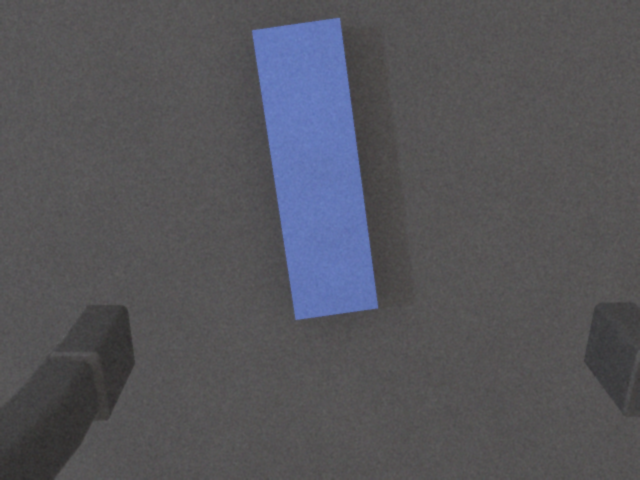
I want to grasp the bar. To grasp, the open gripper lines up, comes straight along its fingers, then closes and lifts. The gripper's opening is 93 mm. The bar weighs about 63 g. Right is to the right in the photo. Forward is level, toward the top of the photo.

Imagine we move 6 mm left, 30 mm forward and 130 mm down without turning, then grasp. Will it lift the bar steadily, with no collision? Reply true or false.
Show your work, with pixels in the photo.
Open fingertips: (208, 175) and (433, 174)
Their height above the table: 21 mm
Way in: clear.
Between the pads: nothing. They close 4 mm short of it.
Answer: false

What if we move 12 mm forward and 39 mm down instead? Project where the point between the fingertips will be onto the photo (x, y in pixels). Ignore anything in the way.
(349, 247)

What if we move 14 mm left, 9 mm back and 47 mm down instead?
(296, 318)

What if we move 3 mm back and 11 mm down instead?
(357, 333)

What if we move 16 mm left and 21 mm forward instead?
(281, 232)

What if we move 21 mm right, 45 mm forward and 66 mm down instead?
(413, 129)

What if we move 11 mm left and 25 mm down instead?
(308, 305)

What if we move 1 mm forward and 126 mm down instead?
(336, 245)
